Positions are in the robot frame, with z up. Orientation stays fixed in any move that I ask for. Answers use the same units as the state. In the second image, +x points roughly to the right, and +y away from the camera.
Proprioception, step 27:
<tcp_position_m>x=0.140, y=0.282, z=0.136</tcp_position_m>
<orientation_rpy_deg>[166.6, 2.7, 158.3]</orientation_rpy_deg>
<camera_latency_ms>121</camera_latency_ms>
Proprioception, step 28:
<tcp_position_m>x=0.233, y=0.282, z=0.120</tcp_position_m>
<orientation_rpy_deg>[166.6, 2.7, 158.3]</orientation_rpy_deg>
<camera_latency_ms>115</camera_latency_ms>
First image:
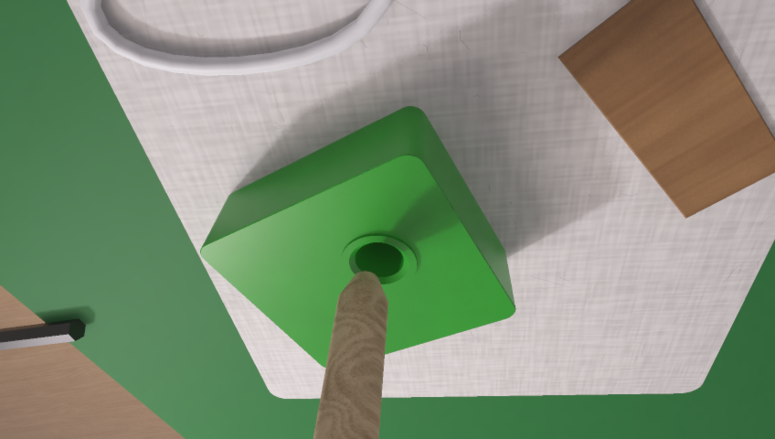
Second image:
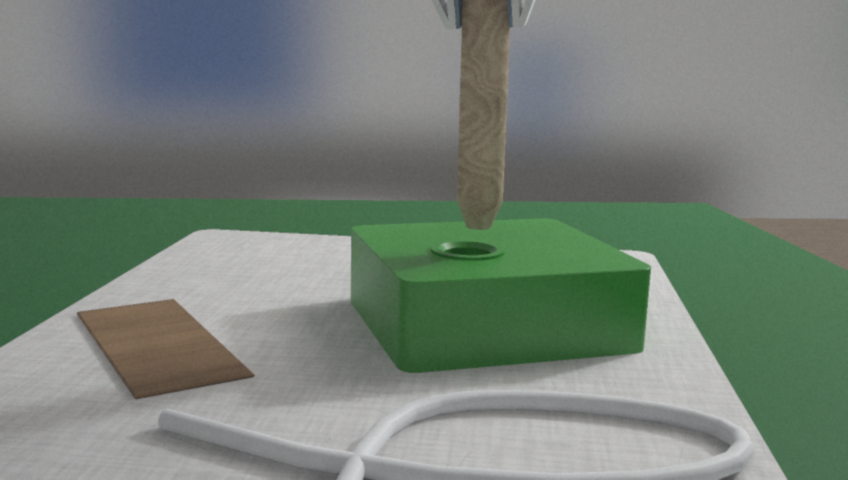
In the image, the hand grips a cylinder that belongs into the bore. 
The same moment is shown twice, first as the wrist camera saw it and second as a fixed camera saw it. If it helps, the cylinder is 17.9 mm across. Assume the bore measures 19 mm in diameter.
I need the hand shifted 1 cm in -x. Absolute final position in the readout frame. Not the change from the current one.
x=0.223, y=0.282, z=0.120
